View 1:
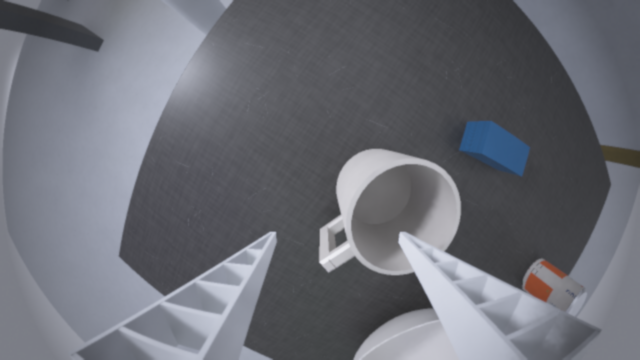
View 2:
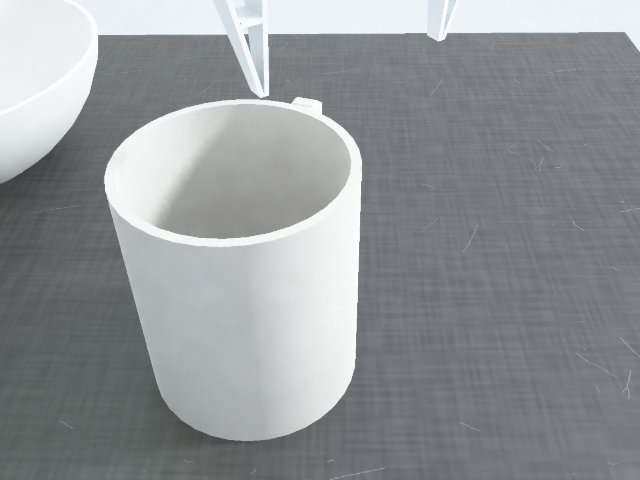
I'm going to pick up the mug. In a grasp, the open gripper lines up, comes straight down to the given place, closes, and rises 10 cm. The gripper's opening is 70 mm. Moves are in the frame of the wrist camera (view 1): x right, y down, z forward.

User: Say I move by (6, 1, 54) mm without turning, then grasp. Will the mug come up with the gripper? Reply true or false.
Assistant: true
